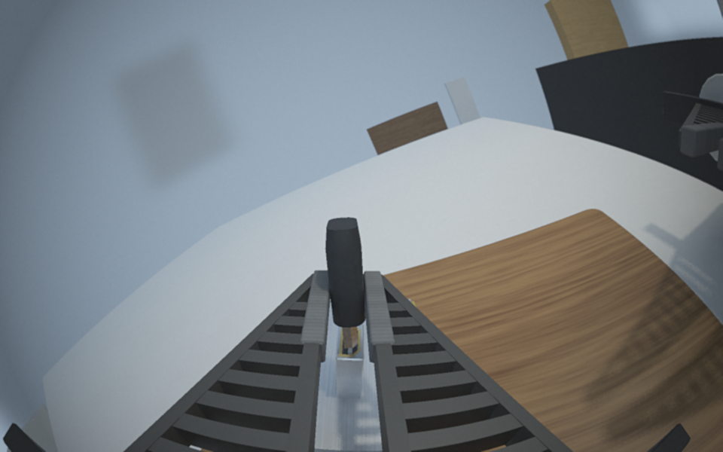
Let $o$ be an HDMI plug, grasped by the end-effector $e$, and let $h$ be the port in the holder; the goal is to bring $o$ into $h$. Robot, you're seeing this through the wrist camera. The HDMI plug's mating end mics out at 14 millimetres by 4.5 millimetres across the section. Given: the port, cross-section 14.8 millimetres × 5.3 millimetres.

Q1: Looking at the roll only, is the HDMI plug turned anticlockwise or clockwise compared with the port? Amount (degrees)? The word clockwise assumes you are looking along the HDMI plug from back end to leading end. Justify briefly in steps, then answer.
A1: Across its leading end, its midline runs from [344, 335] to [357, 334]
Matched to the port, that would run from [344, 335] to [357, 335]
So it's rolled about 2° anticlockwise
Answer: 2 degrees anticlockwise

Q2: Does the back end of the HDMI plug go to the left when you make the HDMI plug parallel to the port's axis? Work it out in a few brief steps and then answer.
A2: Leading end at [351, 335]
30 mm back along its center line: [344, 254]
If it were straight, that would be at [352, 257]
The difference has a component of 8.6 px to the left
At about 3.44 px/mm, that's 8.6 / 3.44 = 2.5 mm
Its back end leans asin(2.5 / 30) = 5° that way, so its leading end points to the right
Answer: No

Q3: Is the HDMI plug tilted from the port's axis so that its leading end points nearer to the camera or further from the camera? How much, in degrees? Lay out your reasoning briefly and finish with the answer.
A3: If it were straight, the HDMI plug would be seen about 47° from end-on
It's seen about 52° from end-on
Its back end leans 52 - 47 = 5° further from the camera, so its leading end points nearer to the camera
Answer: 5 degrees nearer

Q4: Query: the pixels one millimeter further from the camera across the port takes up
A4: 1.9

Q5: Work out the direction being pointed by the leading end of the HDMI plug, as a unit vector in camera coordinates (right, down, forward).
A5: [0.05, 0.96, 0.26]

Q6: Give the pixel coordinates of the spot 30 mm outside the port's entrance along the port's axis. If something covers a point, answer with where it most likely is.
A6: [352, 264]

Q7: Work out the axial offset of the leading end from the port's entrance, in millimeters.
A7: 2.2

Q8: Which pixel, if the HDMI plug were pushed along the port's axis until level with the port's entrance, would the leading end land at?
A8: [350, 339]

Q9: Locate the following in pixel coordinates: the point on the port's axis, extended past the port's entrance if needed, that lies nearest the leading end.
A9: [350, 335]
